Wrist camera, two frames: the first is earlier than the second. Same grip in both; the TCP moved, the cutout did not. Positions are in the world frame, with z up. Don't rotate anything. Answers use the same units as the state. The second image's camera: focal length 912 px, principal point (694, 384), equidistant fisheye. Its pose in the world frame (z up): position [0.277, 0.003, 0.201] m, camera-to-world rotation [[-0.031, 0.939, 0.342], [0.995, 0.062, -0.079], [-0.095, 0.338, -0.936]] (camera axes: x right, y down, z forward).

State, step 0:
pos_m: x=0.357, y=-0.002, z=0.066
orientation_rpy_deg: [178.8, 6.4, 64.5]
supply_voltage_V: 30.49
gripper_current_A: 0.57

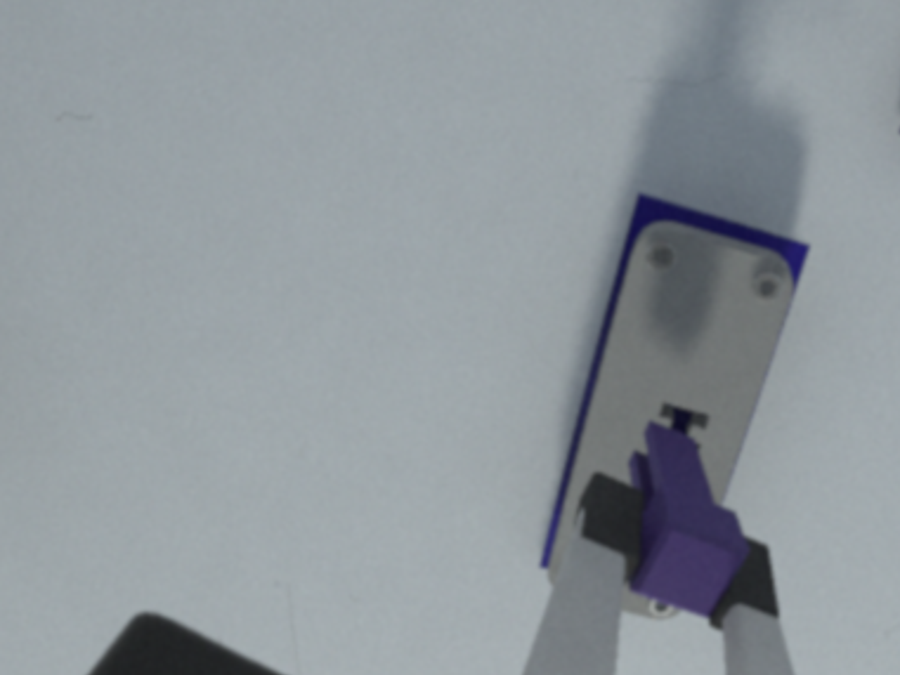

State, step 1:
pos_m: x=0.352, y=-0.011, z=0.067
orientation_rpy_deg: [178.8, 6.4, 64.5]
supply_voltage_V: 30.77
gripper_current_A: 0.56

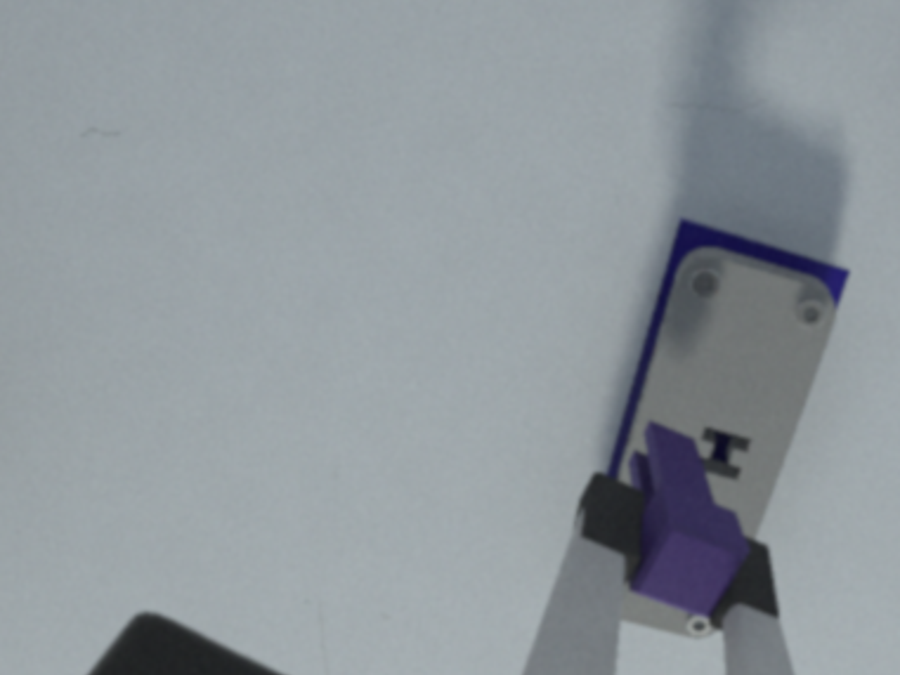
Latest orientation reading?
[178.8, 6.4, 64.5]
